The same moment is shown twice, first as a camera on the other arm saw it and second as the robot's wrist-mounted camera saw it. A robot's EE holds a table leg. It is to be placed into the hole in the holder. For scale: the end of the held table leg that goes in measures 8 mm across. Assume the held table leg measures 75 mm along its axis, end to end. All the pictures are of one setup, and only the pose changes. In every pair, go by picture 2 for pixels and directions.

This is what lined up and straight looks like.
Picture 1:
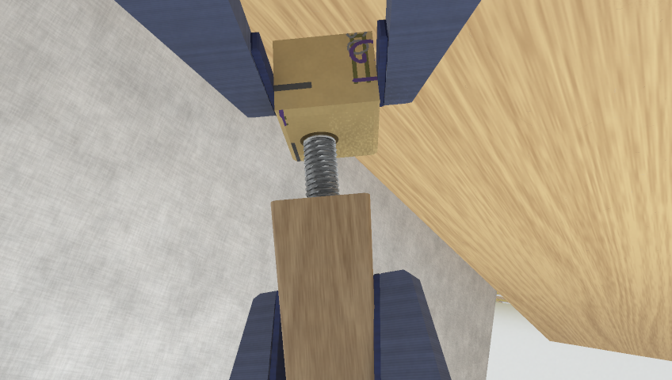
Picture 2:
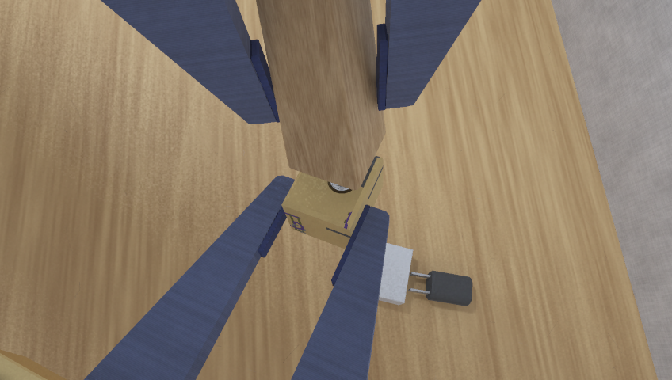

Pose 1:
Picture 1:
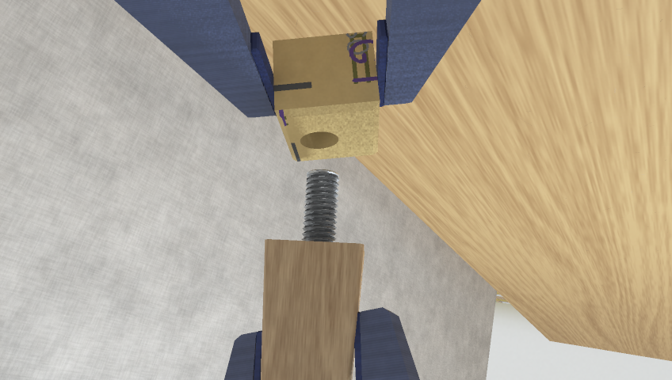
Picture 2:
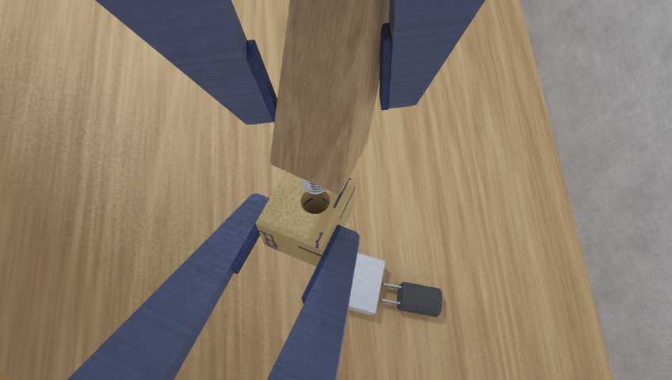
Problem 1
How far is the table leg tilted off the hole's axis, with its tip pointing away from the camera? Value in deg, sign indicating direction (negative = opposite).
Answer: 0
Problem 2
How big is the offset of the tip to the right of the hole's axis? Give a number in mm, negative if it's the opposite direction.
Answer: 0.7
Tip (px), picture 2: (315, 183)
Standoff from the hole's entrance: 7.9 mm

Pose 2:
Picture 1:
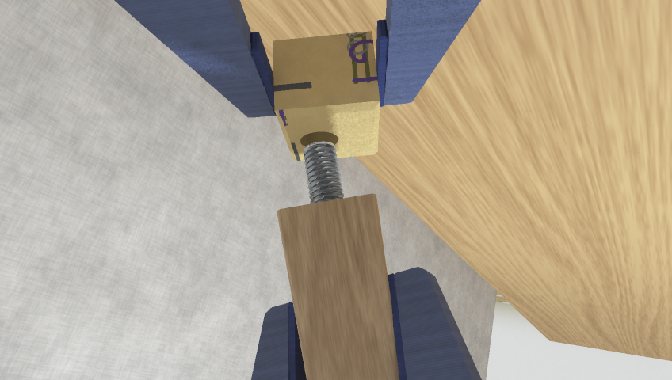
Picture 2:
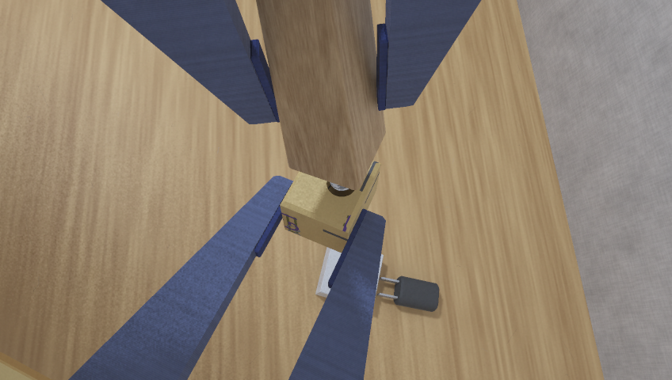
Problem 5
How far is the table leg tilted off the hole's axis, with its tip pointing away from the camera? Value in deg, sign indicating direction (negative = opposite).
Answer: 1
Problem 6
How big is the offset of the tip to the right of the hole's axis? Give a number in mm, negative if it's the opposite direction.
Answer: 0.2
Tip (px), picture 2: (342, 180)
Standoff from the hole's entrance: 2.0 mm

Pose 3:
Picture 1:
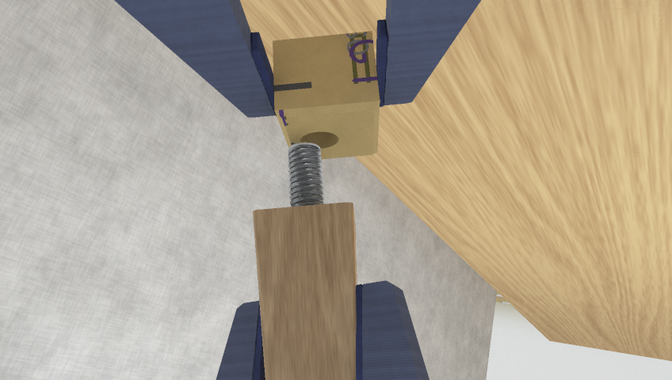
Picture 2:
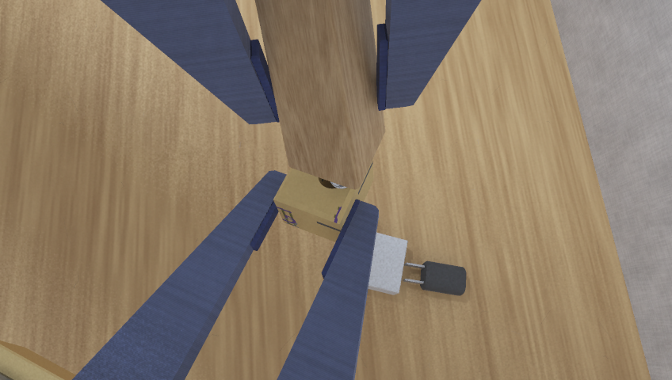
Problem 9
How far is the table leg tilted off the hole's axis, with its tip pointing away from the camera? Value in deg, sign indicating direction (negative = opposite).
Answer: 0
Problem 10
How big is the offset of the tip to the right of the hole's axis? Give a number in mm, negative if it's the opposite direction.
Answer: 2.7
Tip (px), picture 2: (342, 177)
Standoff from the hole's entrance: 2.1 mm

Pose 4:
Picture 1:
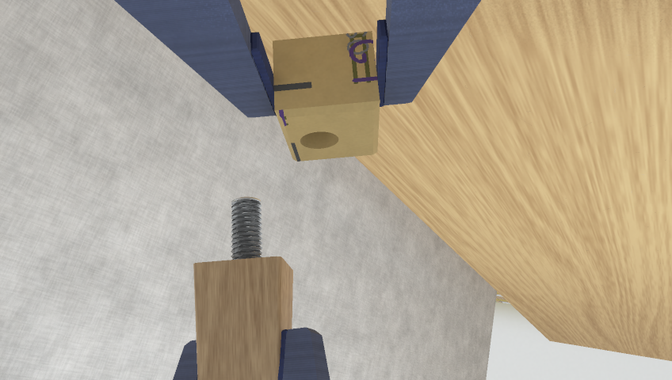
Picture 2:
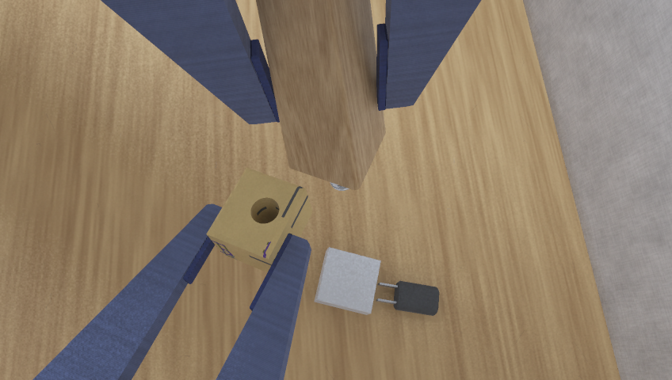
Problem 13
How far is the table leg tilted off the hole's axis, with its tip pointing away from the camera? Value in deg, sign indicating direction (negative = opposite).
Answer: 0
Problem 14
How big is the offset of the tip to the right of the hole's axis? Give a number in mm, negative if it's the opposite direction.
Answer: 25.8
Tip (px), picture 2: (342, 180)
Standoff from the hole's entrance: 8.5 mm
